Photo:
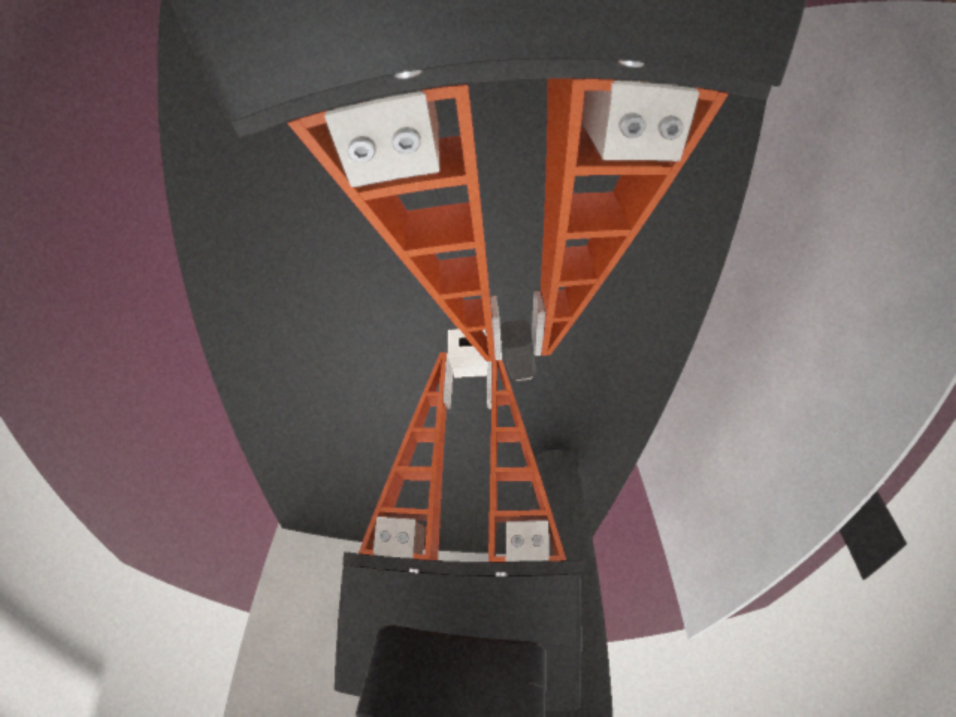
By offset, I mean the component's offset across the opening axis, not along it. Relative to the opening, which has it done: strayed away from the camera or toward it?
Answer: toward
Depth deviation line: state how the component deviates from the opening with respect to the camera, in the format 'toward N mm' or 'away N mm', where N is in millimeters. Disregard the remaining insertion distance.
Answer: toward 23.7 mm
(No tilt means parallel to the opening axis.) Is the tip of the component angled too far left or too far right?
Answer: Too far right
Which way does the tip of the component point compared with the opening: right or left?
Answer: Right
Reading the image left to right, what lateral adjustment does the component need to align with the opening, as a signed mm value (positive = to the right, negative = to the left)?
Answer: -25.1 mm
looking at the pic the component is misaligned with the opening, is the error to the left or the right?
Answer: to the right
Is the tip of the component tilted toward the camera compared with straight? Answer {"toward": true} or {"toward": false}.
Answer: {"toward": false}
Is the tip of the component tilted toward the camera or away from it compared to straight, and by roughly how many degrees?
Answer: Away from the camera, 3.3°
